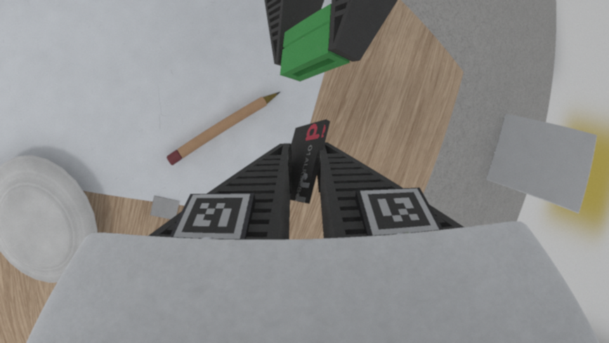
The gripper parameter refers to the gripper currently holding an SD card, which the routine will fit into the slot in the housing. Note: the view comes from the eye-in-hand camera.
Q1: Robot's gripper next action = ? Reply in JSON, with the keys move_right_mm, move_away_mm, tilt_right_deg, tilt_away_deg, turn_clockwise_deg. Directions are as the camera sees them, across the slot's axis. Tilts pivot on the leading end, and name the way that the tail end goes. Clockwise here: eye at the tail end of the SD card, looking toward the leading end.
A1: {"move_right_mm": -1.5, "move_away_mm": 0.3, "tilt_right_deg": 10, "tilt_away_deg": 6, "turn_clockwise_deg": 7}
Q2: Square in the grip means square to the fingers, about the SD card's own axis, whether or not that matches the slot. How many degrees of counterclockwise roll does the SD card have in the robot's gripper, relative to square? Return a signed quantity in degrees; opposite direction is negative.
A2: -31
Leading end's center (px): (311, 124)
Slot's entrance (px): (312, 68)
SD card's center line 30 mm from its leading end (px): (292, 195)
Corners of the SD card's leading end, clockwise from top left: (295, 127), (325, 118), (330, 120), (299, 129)
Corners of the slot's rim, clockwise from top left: (291, 75), (328, 58), (336, 62), (298, 77)
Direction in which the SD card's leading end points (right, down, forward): [0.25, -0.96, 0.14]
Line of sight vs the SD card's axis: 72°
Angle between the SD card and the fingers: 51°
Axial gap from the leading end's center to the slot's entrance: 25 mm
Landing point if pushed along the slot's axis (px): (315, 68)
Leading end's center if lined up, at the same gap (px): (307, 124)
